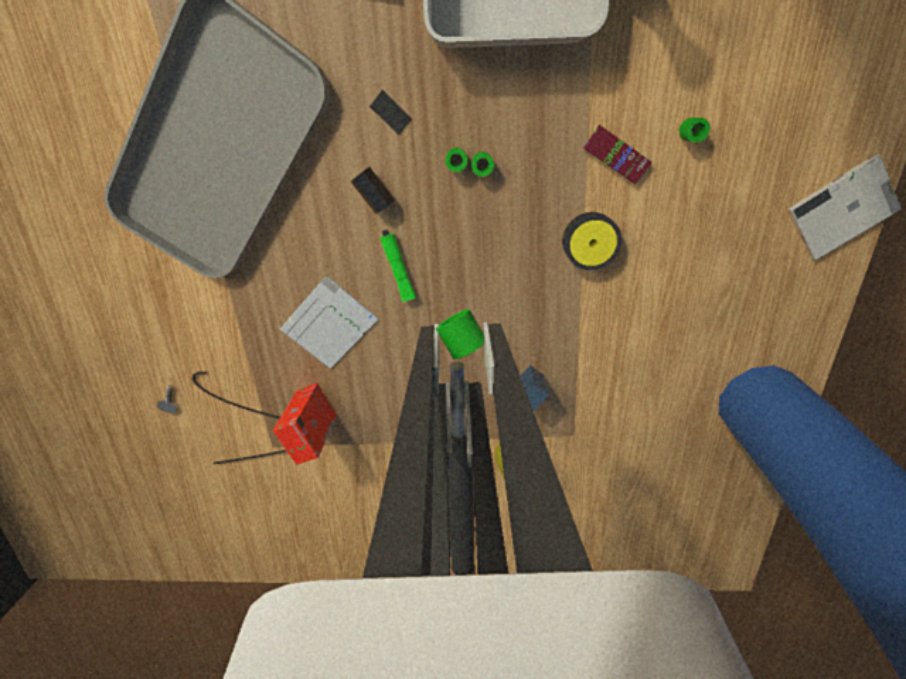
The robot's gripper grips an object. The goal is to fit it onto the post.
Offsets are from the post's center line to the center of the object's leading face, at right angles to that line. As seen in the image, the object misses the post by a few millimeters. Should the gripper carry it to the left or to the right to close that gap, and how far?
To the left, 5.8 mm
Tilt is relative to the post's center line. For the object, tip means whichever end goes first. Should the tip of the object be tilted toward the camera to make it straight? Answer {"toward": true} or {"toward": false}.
{"toward": false}
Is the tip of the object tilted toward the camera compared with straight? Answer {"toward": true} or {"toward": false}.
{"toward": true}
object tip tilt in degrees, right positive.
28.4
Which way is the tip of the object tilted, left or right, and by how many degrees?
Right, 28.4 degrees
